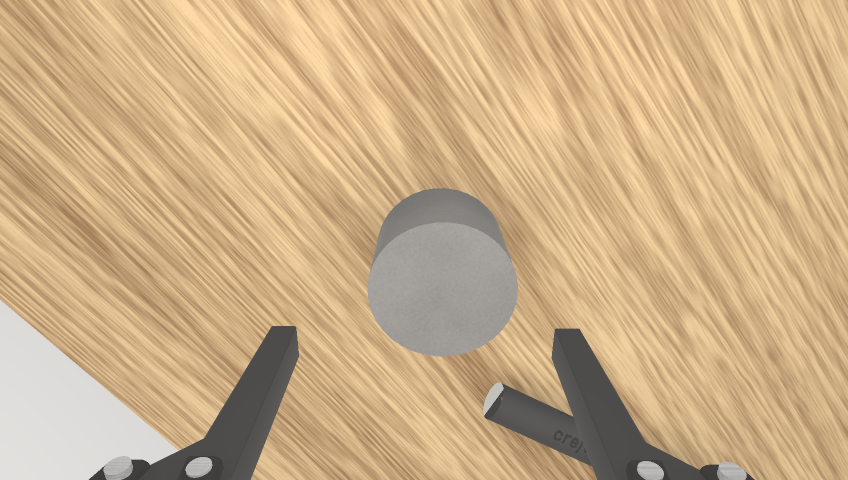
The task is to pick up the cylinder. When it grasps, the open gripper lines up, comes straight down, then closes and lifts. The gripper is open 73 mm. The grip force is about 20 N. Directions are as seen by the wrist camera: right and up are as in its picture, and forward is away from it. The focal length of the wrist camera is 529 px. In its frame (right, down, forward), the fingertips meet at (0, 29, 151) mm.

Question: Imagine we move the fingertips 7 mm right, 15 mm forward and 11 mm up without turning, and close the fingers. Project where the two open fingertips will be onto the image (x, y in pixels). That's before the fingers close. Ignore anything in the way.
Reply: (331, 296) and (563, 298)

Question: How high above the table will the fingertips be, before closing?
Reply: 42 mm

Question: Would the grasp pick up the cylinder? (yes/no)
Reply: no
